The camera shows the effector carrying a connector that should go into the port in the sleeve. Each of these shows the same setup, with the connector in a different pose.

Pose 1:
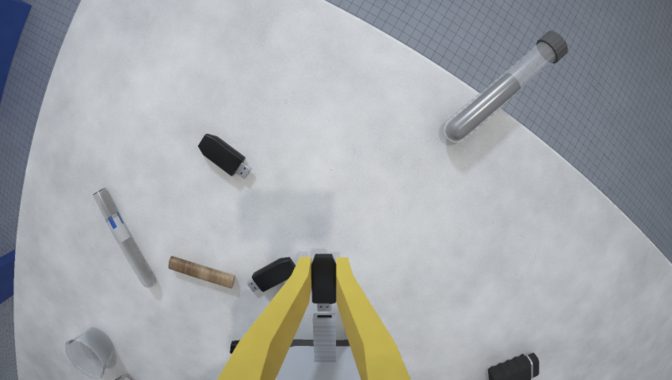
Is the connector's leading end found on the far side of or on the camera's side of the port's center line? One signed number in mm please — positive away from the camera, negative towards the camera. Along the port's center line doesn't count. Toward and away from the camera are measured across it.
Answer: 0.0
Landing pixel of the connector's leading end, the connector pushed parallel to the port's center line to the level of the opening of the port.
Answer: [324, 316]

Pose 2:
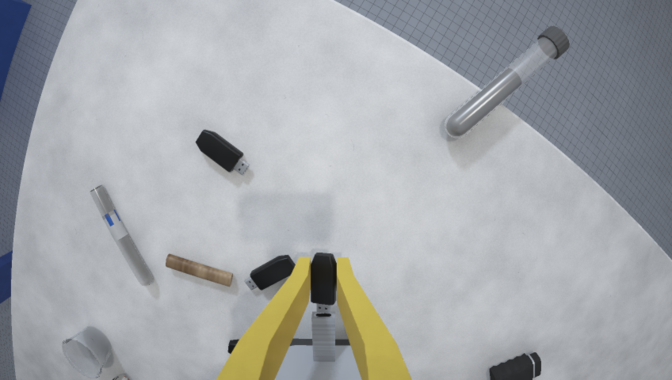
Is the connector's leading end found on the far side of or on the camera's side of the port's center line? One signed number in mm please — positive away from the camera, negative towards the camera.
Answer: 0.0
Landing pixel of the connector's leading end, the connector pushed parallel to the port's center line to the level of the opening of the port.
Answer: [323, 315]
